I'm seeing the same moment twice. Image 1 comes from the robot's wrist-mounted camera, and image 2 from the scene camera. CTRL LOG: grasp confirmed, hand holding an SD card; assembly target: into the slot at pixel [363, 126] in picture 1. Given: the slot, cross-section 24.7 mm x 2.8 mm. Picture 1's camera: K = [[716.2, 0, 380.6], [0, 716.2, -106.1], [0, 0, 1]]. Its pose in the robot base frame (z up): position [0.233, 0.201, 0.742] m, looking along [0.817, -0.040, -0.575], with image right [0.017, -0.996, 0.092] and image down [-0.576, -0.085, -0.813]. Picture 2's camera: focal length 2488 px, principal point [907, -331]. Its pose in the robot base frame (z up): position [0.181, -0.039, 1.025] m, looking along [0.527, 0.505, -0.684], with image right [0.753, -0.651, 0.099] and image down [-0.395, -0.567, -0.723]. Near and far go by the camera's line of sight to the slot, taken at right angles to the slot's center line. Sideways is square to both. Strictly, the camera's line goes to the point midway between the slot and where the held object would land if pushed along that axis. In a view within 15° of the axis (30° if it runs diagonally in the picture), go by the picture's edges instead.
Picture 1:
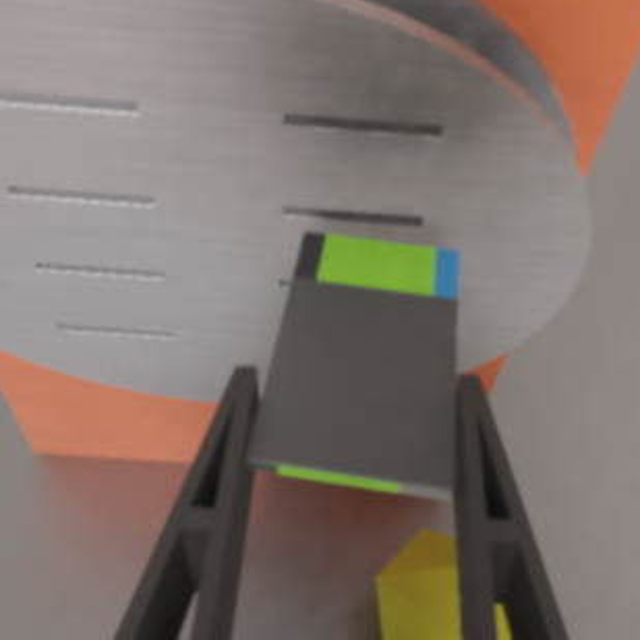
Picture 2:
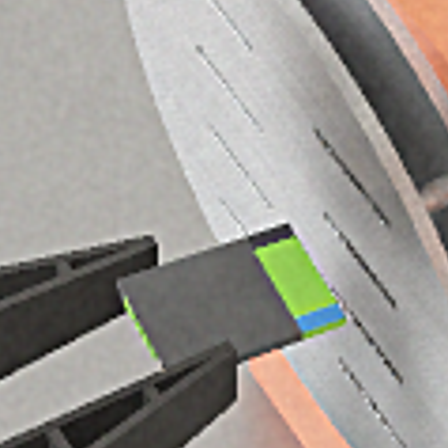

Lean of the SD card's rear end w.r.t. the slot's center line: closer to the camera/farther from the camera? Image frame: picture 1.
Closer
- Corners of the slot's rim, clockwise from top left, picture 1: [284, 114], [443, 126], [441, 138], [284, 125]
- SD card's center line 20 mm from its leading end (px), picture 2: [209, 310]

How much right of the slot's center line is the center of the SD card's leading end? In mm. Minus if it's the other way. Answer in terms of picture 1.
+3

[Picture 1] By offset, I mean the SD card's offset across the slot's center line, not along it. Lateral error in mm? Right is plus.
3 mm

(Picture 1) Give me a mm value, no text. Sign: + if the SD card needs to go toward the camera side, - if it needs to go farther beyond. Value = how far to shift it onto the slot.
15
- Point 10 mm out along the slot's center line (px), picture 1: [360, 184]

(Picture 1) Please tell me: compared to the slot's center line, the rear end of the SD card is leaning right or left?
Left
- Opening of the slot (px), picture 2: [352, 178]
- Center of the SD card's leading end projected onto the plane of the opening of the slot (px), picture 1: [382, 182]
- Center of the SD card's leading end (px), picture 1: [380, 244]
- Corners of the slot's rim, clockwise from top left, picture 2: [315, 127], [389, 221], [390, 231], [316, 136]

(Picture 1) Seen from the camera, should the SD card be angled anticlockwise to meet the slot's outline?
No

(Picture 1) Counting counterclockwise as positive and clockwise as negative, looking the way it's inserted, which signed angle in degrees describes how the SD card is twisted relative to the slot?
4°
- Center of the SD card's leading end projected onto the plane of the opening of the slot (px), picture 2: [368, 241]
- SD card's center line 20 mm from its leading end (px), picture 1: [362, 374]
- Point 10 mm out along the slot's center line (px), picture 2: [302, 207]
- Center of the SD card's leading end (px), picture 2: [316, 272]

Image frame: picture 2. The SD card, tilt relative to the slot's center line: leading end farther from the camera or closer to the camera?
Farther

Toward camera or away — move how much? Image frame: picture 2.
10 mm toward the camera.

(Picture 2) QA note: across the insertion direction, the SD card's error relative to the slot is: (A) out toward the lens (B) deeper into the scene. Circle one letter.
B
